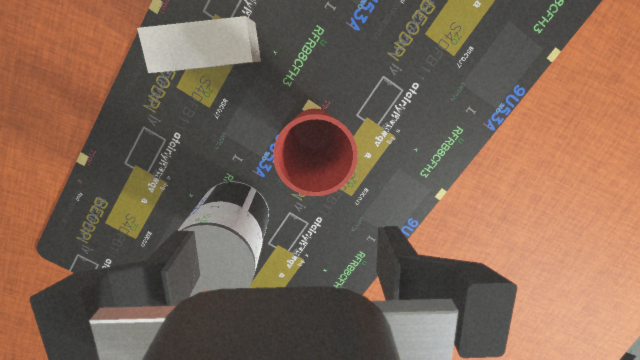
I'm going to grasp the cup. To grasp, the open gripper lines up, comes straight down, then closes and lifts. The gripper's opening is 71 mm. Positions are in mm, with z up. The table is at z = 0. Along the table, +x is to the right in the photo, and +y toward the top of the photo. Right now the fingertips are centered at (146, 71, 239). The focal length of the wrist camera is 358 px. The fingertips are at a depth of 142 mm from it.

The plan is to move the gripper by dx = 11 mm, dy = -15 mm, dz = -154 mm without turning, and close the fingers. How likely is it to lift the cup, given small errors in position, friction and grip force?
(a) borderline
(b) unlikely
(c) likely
a

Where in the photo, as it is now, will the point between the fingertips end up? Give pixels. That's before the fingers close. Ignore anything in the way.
(312, 172)

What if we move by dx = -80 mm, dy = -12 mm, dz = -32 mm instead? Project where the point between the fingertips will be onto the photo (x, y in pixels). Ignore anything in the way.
(128, 241)

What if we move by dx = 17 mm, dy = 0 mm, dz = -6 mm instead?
(328, 243)

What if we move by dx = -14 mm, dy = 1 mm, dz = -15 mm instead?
(256, 231)

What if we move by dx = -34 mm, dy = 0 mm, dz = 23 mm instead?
(181, 288)

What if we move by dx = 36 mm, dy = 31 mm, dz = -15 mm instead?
(375, 164)

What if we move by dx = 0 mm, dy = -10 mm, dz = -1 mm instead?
(288, 272)

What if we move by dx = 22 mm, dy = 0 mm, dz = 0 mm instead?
(343, 250)
